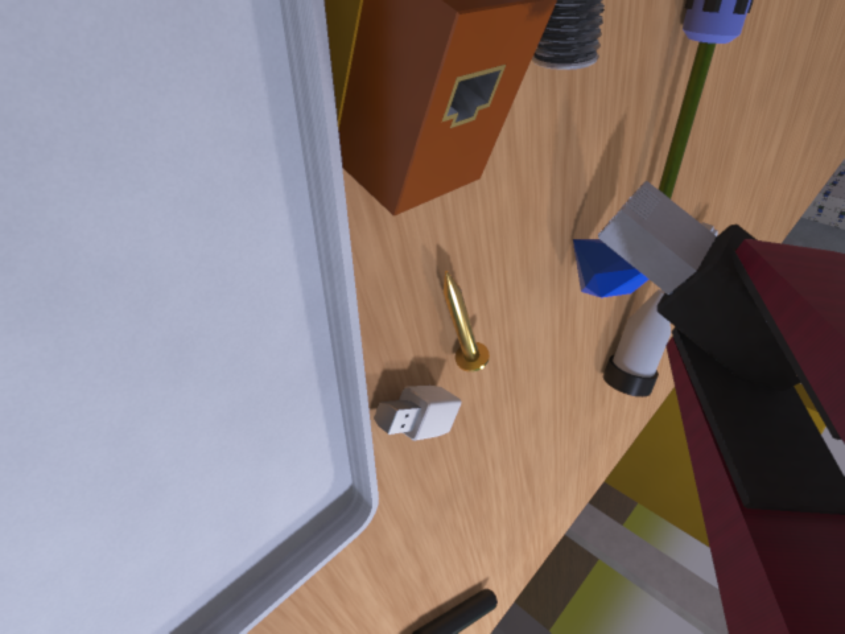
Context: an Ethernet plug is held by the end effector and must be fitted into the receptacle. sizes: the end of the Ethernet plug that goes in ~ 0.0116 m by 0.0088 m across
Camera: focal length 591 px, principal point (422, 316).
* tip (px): (621, 207)
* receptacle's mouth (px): (474, 92)
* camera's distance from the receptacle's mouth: 11.8 cm
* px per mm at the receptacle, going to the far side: 2.6
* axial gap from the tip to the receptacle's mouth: 35.1 mm
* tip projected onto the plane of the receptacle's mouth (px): (474, 91)
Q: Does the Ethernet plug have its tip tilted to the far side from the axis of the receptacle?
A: no
